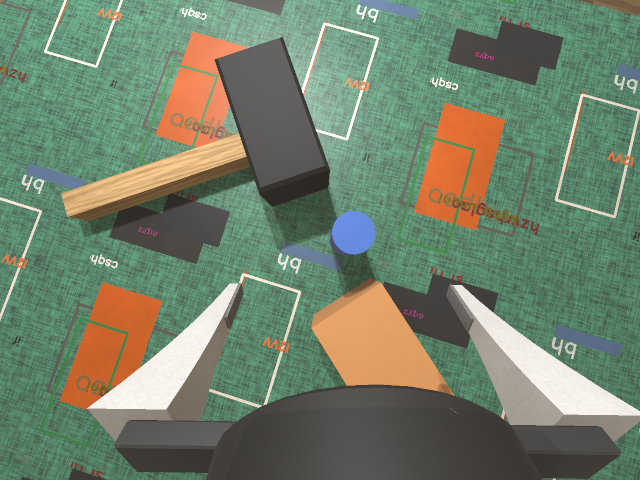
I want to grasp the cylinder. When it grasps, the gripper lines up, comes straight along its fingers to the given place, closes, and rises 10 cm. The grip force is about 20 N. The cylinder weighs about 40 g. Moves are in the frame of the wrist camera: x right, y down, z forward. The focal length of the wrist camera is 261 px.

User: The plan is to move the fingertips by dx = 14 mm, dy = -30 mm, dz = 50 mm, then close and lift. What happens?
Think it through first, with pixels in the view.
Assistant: Open fingertips: [287, 228] and [431, 229]
Their height above the table: 73 mm
Way in: clear.
Between the pads: nothing. They close 7 mm short of it.
Answer: The fingers miss it, and close on air.

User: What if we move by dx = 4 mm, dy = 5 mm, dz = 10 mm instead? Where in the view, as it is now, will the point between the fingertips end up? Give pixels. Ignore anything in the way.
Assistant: [351, 295]
